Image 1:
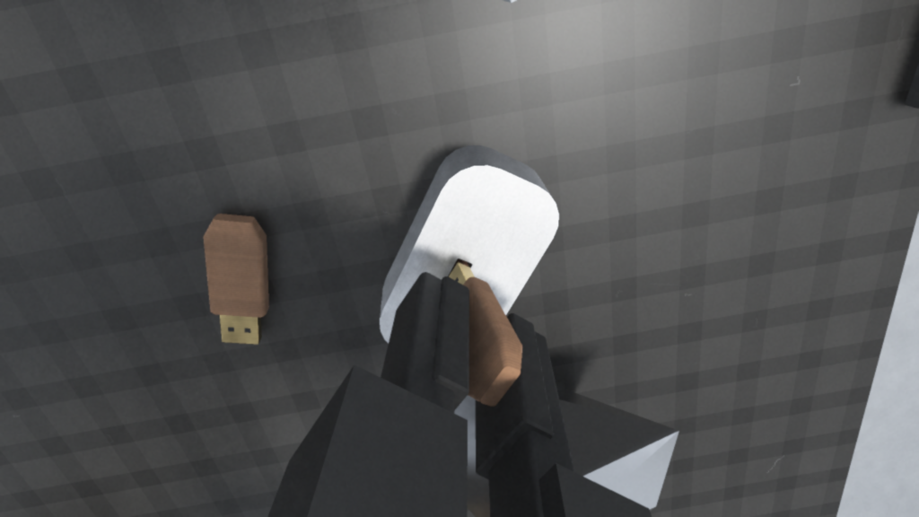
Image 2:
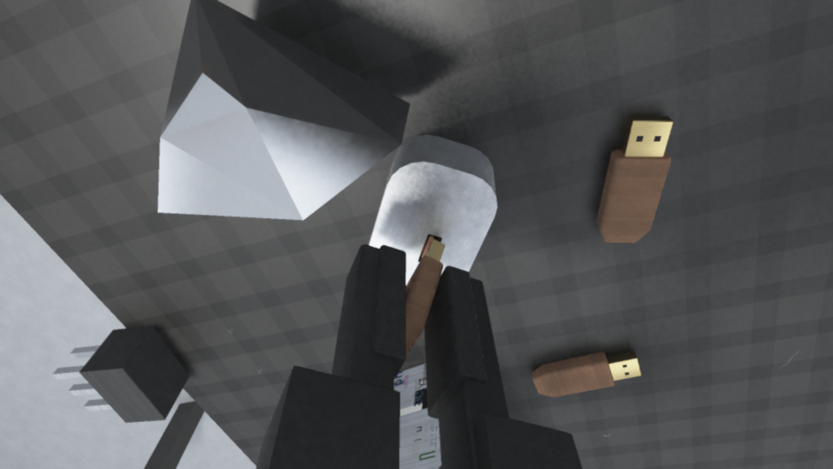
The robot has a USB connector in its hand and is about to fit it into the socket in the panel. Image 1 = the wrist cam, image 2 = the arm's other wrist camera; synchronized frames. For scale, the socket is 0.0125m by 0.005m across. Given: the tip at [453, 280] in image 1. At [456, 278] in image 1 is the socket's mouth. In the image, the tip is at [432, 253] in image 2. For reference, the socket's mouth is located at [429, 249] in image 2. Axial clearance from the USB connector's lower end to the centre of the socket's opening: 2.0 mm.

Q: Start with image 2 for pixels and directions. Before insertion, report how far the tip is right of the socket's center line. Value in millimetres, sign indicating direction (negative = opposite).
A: 1.0
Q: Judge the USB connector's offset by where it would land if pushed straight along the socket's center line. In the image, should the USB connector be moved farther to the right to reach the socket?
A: No
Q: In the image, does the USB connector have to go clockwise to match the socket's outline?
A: No.
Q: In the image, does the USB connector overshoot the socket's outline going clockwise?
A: Yes.
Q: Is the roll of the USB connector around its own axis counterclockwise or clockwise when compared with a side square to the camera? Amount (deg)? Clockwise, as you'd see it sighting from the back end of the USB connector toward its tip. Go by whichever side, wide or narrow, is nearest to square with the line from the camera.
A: clockwise, 8°
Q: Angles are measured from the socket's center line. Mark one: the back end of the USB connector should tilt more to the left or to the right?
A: right
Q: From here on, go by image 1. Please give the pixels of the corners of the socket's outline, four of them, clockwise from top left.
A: [457, 257], [473, 263], [454, 297], [439, 291]
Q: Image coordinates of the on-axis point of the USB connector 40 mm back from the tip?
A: [493, 371]
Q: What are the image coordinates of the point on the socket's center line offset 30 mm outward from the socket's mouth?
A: [464, 339]
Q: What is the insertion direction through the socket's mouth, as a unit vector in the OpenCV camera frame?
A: [-0.07, -0.47, 0.88]
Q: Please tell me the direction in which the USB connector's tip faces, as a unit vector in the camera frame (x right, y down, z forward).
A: [-0.24, -0.48, 0.85]
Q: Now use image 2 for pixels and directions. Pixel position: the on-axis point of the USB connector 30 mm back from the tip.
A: [409, 316]
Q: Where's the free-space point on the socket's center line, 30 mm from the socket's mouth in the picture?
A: [424, 313]
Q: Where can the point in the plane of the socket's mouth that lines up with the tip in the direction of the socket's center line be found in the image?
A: [432, 250]
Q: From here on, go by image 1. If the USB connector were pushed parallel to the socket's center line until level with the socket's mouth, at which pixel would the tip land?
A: [453, 277]
